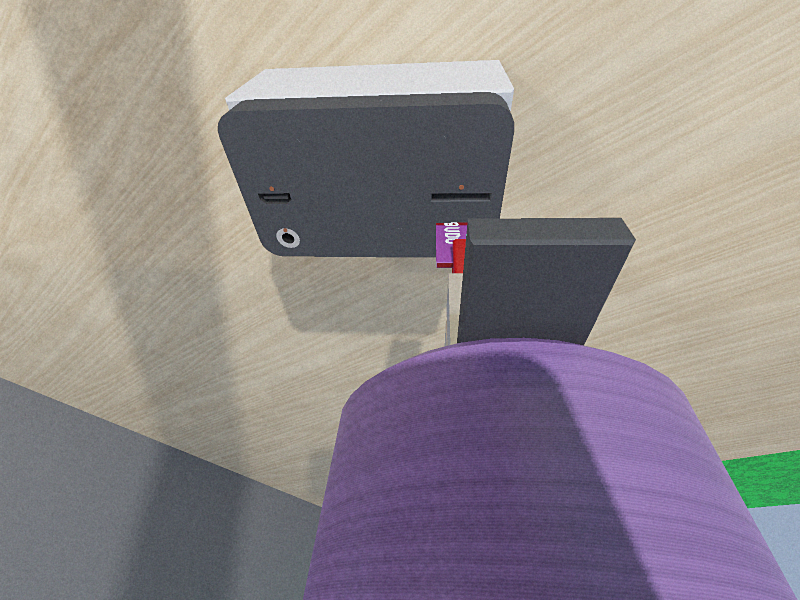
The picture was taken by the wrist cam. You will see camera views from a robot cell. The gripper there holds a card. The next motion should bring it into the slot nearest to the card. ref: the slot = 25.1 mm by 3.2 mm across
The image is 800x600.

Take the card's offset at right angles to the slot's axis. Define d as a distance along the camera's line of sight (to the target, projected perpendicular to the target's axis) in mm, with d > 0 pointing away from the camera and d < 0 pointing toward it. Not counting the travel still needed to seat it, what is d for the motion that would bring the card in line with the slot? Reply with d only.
-3.3

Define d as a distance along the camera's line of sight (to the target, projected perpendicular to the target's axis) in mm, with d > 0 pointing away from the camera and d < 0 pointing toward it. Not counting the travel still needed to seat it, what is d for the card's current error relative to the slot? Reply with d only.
3.3

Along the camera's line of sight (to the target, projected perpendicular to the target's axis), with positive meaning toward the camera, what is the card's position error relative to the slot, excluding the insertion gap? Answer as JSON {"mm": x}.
{"mm": -3.3}

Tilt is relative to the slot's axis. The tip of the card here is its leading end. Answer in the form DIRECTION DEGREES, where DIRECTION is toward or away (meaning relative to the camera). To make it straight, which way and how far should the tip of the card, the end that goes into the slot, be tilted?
toward 9

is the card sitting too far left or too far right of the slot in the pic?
too far right

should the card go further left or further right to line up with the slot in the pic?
further left

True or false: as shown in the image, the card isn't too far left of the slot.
True
